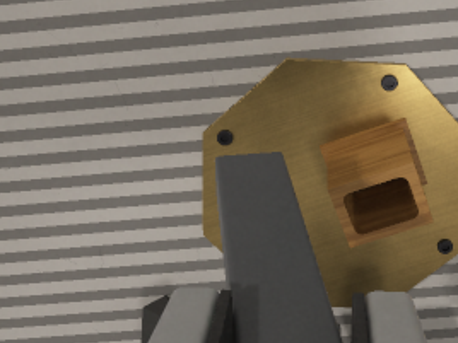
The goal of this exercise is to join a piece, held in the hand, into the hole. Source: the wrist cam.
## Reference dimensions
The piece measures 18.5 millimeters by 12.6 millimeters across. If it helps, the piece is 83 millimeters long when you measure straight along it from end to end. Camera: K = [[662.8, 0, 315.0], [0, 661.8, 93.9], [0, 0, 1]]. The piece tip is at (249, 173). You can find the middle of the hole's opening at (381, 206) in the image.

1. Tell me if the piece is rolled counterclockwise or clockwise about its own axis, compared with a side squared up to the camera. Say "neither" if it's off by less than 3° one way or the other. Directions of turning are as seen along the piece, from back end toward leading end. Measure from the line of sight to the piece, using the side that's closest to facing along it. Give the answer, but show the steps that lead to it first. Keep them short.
Across its leading end, its midline runs from (217, 175) to (280, 170)
Square to the camera, that would run from (218, 179) to (280, 166)
So it's rolled about 9° clockwise
Final answer: Clockwise

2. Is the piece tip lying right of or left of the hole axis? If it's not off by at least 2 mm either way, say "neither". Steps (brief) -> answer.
Leading end at (249, 173), hole at (381, 206)
Gap along the axis ≈ 18.6 mm
Pushed straight in, it lands at (256, 146)
Its miss has a component of 125.9 px left
Scale that way ≈ 3.28 px/mm
Offset = 125.9 / 3.28 = 38.4 mm
Final answer: Left

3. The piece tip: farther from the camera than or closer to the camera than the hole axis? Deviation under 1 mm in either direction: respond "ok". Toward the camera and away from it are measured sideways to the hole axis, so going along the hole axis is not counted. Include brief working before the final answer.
Leading end at (249, 173), hole at (381, 206)
Gap along the axis ≈ 18.6 mm
Pushed straight in, it lands at (256, 146)
Its miss has a component of 57.3 px closer to the camera
Scale that way ≈ 2.98 px/mm
Offset = 57.3 / 2.98 = 19.2 mm
Final answer: Closer

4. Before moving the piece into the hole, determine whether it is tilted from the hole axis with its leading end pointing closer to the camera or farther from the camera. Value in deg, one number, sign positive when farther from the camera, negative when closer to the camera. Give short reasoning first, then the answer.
Leading end at (249, 173)
50 mm back along its center line: (274, 292)
If it were straight, that would be at (222, 278)
The difference has a component of 15.8 px farther from the camera
At about 4.2 px/mm, that's 15.8 / 4.2 = 3.8 mm
Its back end leans asin(3.8 / 50) = 4° that way, so its leading end points closer to the camera
Final answer: -4

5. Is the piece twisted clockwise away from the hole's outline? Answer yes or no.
Yes

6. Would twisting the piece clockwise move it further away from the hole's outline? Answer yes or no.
Yes

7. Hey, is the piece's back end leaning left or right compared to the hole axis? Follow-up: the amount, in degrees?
12° right

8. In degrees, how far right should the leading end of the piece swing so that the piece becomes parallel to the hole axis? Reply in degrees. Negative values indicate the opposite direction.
12
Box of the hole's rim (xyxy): [340, 174, 420, 236]
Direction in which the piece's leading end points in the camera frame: [-0.19, -0.38, 0.90]
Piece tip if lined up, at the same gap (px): (386, 237)
